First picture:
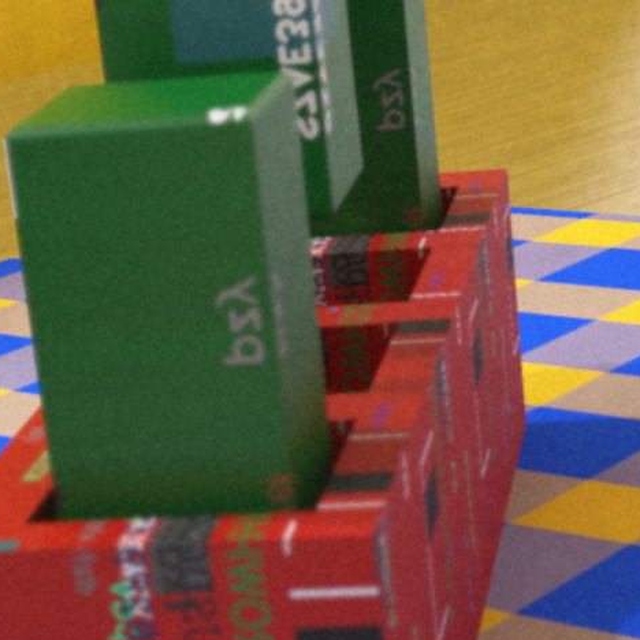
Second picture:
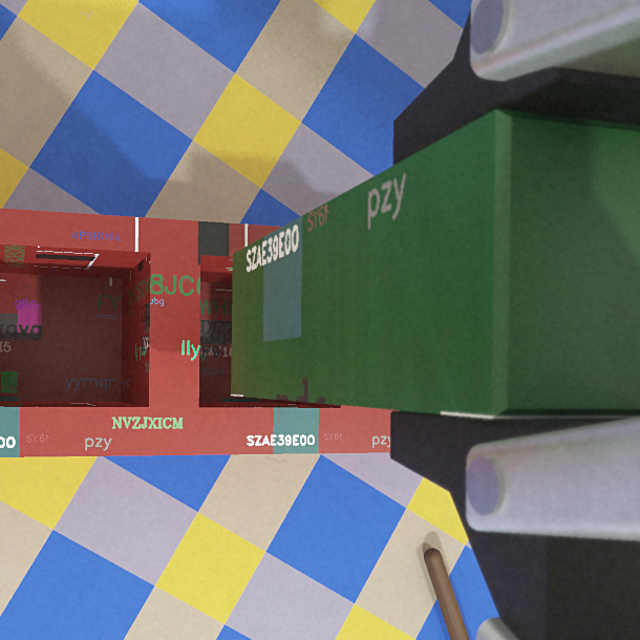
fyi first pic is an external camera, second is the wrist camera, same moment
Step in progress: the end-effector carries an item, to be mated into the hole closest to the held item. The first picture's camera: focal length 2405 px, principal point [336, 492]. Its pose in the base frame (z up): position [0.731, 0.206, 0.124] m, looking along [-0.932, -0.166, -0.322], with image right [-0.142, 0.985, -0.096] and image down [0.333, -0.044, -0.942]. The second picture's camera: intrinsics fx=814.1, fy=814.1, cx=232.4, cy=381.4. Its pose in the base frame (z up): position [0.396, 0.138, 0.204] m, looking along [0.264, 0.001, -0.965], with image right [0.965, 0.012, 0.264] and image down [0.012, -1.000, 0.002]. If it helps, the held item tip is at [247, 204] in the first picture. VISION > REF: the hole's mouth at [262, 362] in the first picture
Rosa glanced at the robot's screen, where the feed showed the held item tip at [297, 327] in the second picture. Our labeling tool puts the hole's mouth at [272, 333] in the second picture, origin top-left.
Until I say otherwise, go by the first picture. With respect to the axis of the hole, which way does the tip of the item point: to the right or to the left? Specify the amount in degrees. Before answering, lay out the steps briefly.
Tip at [247, 204]
20 mm back along its center line: [229, 40]
If it were straight, that would be at [229, 40]
The difference has a component of 0.8 px to the left
At about 8.36 px/mm, that's 0.8 / 8.36 = 0.1 mm
Its rear end leans asin(0.1 / 20) = 0° that way
Answer: 0°
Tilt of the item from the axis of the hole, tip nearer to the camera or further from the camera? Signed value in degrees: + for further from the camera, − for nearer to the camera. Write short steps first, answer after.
If it were straight, the item would be seen about 78° from end-on
It's seen about 78° from end-on
Its rear end leans 78 - 78 = 0°
Answer: 0
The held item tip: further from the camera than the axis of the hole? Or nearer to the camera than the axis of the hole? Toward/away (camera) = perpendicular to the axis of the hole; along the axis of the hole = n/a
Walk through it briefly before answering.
The first picture: tip at [247, 204], hole at [262, 362]
The second picture: tip at [297, 327], hole at [272, 333]
Let g be the gap along the axis, d the offset away from the first picture's camera, and s the offset to the right in the first picture
s ≈ 0.4 mm
In the first picture it looks 19.4 mm out along the axis: 0.96 g + 0.27 d = 19.4
In the second picture it looks 4.6 mm out along the axis: 0.31 g - 0.95 d - 0.01 s = 4.6
Solving: g = 19.8 mm, d = 1.6 mm
Answer: Further
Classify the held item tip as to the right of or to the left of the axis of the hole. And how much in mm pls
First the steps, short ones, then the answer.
Tip at [247, 204], hole at [262, 362]
Gap along the axis ≈ 19.7 mm
Pushed straight in, it lands at [264, 358]
Its miss has a component of 2.8 px to the right
Scale that way ≈ 8.02 px/mm
Offset = 2.8 / 8.02 = 0.3 mm
Answer: 0.3 mm right
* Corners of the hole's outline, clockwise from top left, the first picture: [167, 335], [399, 322], [368, 392], [114, 405]
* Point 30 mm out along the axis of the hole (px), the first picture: [236, 123]
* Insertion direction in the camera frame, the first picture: [0.10, 0.94, 0.32]
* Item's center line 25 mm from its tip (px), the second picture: [352, 317]
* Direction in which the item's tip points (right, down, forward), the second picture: [-0.26, -0.01, 0.96]
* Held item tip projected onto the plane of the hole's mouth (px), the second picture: [264, 333]
